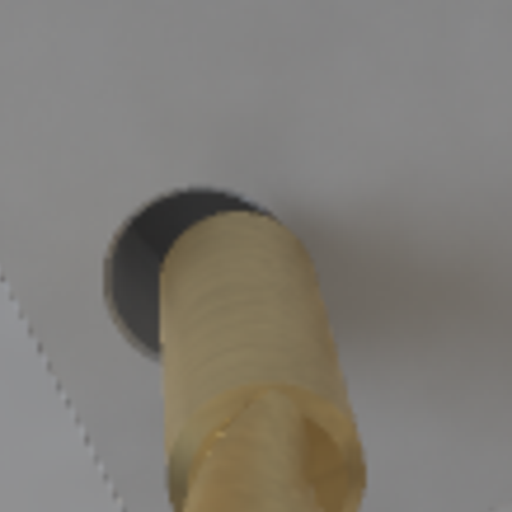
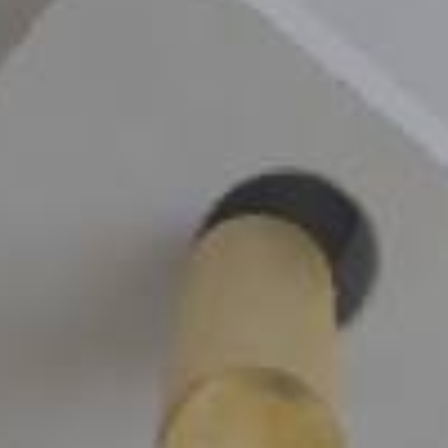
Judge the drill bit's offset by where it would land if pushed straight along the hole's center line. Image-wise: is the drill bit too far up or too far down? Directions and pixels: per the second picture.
Too far down

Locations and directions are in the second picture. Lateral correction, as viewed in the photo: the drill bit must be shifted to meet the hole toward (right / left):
Right

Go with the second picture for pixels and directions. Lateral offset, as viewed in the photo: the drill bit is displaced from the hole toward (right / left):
Left

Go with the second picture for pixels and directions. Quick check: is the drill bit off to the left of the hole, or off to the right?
It's off to the left.

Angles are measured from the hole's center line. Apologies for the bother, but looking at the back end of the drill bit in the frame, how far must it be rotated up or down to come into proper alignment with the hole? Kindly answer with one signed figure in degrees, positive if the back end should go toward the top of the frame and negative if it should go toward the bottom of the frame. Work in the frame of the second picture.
+3.7°
